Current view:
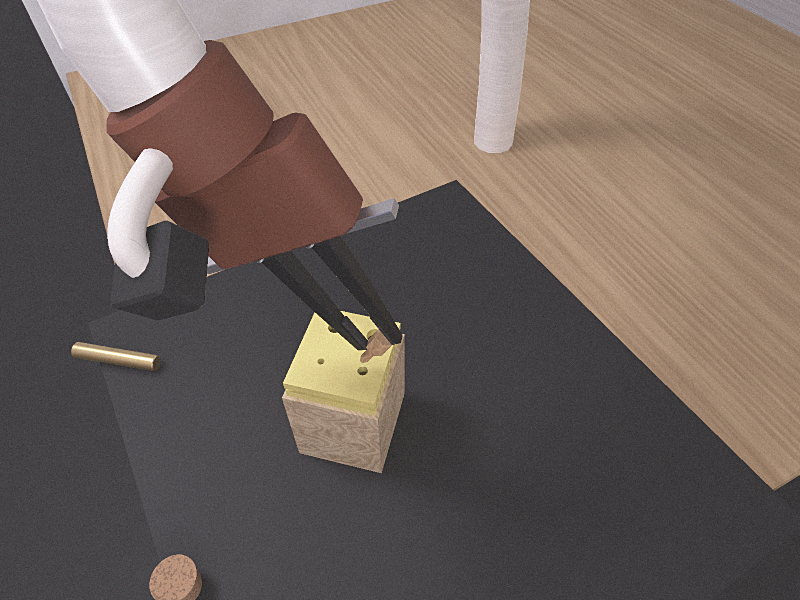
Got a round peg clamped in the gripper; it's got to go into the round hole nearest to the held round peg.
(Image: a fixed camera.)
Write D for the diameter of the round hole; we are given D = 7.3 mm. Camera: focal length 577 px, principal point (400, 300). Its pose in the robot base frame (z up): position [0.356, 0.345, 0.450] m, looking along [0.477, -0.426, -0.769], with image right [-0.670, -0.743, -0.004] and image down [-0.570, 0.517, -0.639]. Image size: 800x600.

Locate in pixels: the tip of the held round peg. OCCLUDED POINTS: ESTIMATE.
(362, 360)
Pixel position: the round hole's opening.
(362, 370)
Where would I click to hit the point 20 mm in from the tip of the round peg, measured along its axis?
(375, 347)
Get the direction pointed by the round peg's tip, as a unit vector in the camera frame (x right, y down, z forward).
[-0.46, 0.50, 0.73]
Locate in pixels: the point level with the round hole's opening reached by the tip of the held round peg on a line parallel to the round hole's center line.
(363, 368)
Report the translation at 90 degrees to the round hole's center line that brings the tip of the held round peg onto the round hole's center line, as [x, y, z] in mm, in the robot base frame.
[-1.2, 1.5, 0.0]
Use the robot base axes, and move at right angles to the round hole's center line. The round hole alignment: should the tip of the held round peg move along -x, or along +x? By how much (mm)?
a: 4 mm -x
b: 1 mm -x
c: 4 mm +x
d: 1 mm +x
b
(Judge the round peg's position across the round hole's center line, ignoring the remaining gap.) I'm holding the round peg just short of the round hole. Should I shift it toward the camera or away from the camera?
I should shift it toward the camera.
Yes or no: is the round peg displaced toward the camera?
No
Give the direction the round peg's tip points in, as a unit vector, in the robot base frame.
[0.37, 0.29, -0.88]
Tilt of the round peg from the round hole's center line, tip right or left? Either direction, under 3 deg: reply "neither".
left
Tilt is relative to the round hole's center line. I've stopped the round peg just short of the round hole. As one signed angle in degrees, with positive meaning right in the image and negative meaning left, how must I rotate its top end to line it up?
-27°
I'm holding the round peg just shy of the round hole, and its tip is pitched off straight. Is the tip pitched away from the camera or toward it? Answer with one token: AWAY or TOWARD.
AWAY
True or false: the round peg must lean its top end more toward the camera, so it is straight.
False
